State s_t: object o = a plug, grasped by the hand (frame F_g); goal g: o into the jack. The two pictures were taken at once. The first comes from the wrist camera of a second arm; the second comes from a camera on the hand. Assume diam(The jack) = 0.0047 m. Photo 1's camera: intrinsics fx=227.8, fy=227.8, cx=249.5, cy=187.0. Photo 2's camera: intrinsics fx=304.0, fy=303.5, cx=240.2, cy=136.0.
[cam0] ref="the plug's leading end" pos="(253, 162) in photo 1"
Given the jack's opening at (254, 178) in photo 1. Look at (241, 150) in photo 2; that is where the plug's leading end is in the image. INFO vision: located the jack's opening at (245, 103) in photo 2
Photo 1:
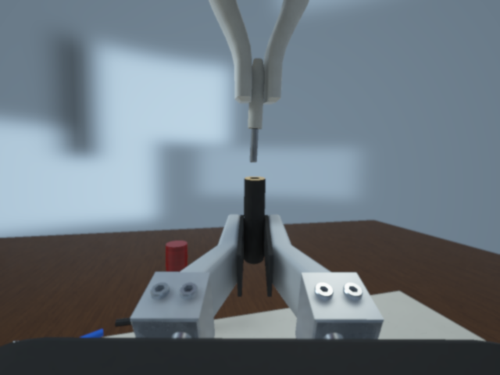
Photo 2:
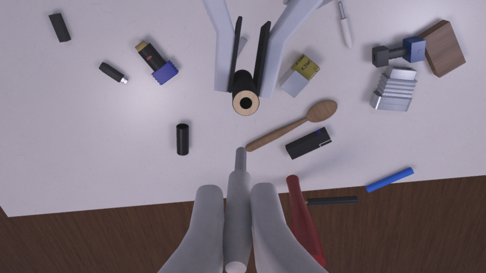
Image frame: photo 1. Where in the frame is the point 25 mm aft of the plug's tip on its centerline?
(255, 114)
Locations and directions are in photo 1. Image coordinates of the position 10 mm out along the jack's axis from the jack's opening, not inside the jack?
(255, 156)
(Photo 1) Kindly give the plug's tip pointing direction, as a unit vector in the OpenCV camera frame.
[-0.05, 0.99, 0.11]
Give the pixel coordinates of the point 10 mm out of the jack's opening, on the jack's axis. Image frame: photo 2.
(247, 111)
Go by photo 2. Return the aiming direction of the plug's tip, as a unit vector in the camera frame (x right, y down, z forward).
[0.03, -0.47, 0.88]
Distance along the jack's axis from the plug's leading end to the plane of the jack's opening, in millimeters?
5.6 mm
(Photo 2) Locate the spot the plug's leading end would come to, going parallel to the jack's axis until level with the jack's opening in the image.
(240, 144)
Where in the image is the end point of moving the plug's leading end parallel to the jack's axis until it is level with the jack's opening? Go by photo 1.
(253, 172)
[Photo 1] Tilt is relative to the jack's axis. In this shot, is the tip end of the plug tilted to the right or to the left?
It's tilted to the left.
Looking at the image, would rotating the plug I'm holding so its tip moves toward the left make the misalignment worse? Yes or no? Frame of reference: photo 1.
Yes
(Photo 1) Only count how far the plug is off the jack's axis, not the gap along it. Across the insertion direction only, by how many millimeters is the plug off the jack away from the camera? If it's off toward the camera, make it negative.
+17.1 mm
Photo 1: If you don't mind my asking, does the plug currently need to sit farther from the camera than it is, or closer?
closer
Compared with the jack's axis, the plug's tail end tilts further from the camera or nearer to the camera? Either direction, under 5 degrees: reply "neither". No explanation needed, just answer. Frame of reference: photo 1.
Further
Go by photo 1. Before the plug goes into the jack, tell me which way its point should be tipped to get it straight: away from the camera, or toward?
Away
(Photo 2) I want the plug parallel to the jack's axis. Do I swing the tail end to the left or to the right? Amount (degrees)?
Right, 4 degrees
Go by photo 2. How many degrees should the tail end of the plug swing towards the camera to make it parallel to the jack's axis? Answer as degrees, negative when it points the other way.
+5
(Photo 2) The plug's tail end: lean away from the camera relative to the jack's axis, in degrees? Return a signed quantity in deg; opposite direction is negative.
+5
